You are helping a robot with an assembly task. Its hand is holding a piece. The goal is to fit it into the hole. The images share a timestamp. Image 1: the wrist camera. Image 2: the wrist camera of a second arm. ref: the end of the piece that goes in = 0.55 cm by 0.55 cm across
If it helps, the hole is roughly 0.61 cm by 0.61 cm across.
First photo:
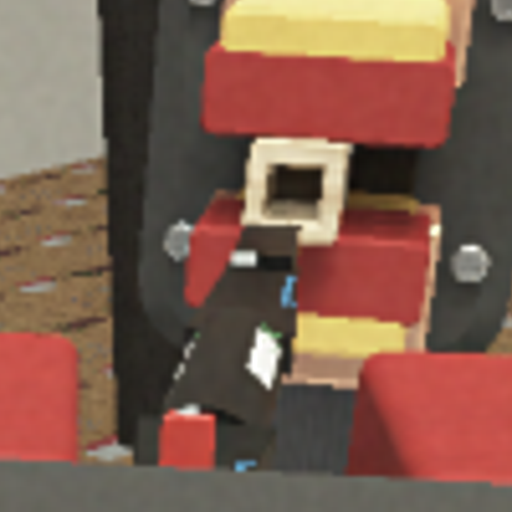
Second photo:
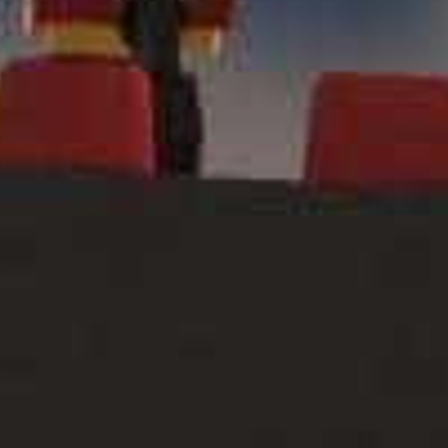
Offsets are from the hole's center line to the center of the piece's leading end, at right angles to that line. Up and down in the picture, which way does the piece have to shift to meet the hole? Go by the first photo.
Up

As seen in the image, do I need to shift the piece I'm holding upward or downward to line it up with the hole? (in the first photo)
upward
